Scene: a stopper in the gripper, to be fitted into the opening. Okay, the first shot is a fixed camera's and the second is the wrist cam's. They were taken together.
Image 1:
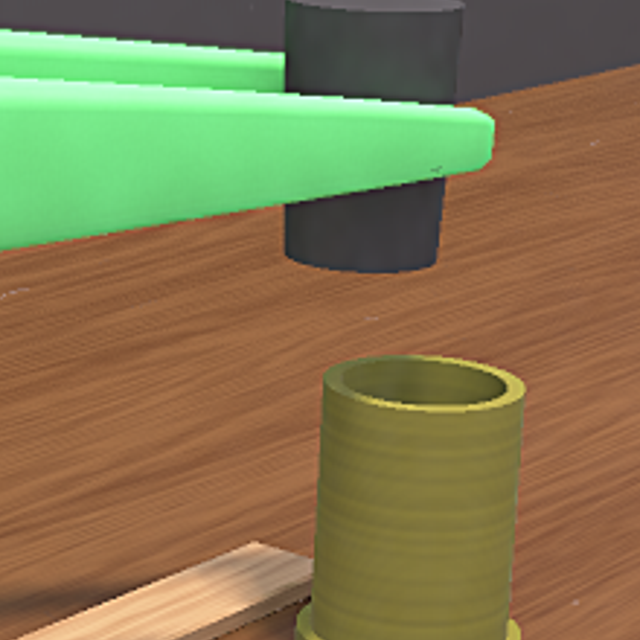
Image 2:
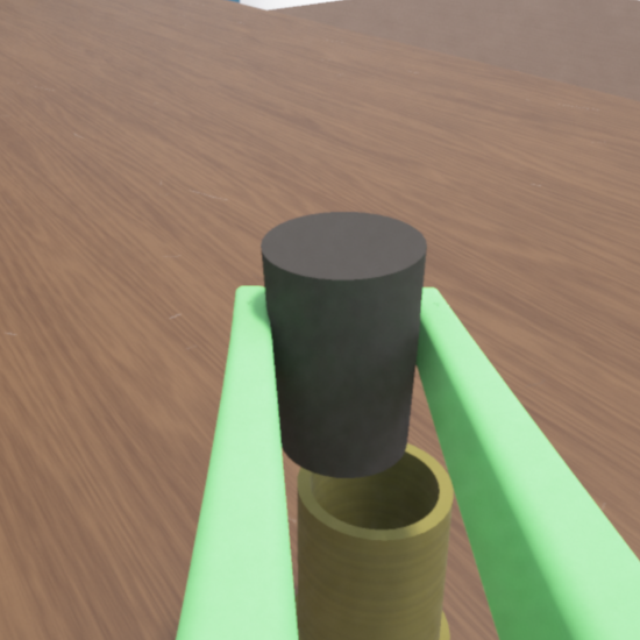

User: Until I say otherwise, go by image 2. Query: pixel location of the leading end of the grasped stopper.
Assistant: [342, 436]

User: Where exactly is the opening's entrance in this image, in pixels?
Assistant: [374, 483]

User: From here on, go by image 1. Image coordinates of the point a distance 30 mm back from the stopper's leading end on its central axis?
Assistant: [372, 41]

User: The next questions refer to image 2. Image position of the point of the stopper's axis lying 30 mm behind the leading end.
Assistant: [342, 276]

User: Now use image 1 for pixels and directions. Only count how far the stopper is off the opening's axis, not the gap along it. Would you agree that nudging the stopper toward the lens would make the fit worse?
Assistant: No

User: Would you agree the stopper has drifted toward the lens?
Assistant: No

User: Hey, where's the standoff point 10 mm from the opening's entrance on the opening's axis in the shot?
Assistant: [428, 312]

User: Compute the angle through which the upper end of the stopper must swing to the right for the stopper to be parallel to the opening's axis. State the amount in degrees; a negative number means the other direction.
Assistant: 0

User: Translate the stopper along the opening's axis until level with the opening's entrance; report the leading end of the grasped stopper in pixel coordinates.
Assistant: [353, 372]

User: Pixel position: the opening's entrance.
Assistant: [424, 382]

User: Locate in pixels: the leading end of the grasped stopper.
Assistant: [360, 256]

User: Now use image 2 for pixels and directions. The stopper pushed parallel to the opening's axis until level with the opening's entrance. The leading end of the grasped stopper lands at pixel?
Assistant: [340, 513]

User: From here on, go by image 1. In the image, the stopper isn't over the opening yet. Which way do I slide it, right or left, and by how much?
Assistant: Right, 9.9 mm

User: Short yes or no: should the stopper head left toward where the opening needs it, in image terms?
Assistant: No

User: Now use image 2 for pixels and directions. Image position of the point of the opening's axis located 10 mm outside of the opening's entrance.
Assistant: [376, 440]

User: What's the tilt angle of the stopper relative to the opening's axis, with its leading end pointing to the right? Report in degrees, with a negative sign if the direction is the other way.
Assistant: +1
